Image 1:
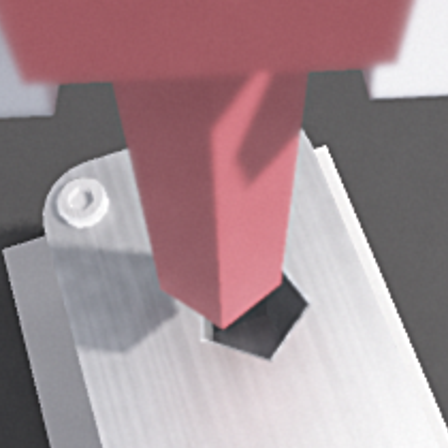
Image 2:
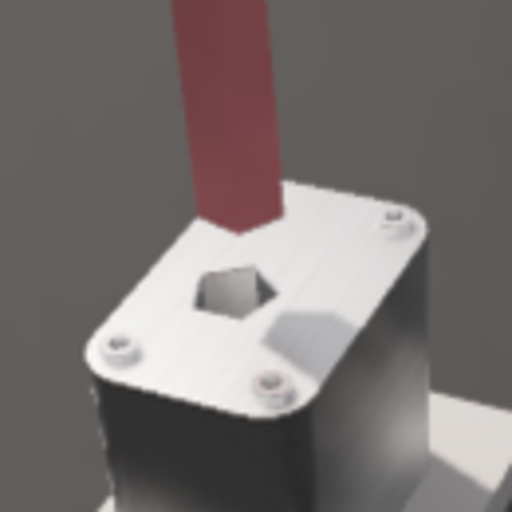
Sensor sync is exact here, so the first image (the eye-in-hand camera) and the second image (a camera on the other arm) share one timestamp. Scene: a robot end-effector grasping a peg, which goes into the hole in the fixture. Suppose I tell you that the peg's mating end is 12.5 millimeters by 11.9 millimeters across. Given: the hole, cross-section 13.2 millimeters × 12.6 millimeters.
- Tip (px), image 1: x=219, y=268
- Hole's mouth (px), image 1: x=250, y=303
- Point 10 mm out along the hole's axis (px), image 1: x=249, y=277
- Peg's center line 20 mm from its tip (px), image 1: x=216, y=197
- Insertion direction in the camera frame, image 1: [0.06, 0.46, 0.89]
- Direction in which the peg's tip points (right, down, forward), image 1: [0.03, 0.45, 0.89]
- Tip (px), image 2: x=243, y=212
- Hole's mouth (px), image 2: x=233, y=292
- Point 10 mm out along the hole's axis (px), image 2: x=228, y=236
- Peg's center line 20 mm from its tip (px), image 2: x=230, y=86
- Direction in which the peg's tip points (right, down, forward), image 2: [0.09, 0.76, 0.64]
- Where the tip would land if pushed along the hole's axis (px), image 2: x=251, y=297
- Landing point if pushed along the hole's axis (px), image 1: x=224, y=309

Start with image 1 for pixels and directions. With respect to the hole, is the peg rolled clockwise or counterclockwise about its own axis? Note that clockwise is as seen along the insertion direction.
Clockwise

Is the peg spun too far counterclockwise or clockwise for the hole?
Clockwise

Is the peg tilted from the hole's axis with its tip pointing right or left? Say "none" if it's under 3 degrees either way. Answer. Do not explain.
none

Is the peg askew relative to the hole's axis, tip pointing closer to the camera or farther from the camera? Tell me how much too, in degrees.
1 degree farther

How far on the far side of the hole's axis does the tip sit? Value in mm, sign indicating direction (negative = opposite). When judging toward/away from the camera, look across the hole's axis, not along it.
-0.5
